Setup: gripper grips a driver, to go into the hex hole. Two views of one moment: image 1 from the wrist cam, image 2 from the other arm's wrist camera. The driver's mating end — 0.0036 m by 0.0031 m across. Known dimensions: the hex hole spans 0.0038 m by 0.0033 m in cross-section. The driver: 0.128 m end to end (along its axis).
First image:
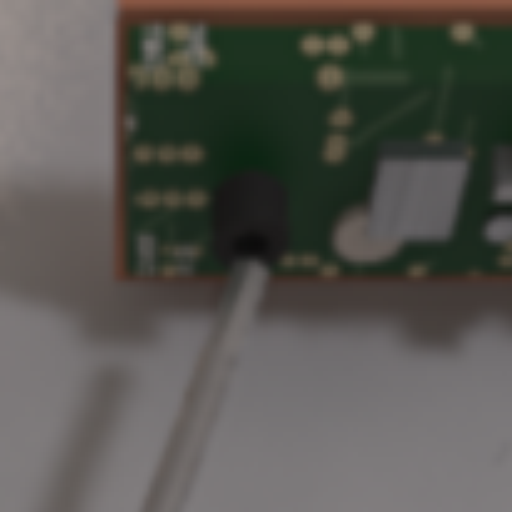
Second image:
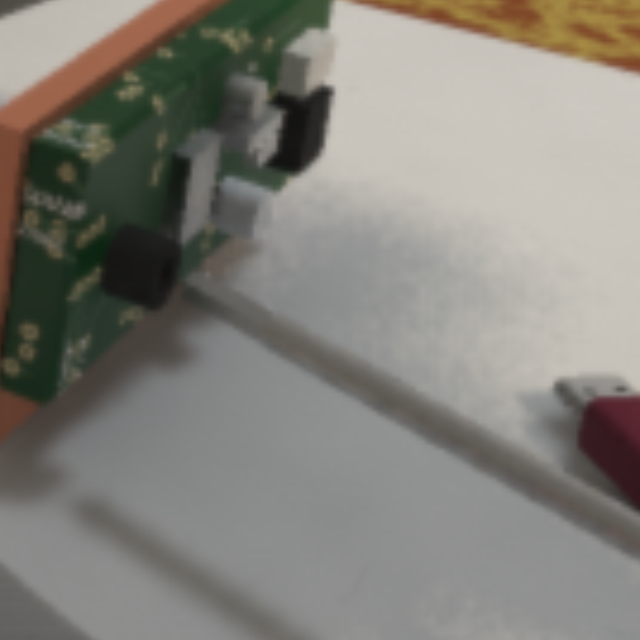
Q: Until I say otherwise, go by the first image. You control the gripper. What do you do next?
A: Tilt the driver's tail end 19 degrees right, pivoting on its tip. Then slide it straight in.
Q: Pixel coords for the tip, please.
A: [251, 271]
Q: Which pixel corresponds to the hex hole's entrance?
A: [250, 246]
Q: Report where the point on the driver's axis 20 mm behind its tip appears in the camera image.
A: [184, 451]
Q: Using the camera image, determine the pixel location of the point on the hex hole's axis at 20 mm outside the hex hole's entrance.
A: [256, 435]
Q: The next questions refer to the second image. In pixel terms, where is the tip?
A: [191, 284]
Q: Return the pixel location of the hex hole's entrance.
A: [166, 275]
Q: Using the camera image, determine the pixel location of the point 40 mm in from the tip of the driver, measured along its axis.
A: [540, 481]
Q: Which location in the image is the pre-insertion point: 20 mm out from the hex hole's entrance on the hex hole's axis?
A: [362, 344]
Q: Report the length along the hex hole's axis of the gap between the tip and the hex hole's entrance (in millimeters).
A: 3 mm
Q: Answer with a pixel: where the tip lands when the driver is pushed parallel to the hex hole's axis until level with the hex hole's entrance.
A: [166, 276]
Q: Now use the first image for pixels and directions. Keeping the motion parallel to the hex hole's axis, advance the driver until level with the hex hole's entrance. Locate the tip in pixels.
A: [251, 247]
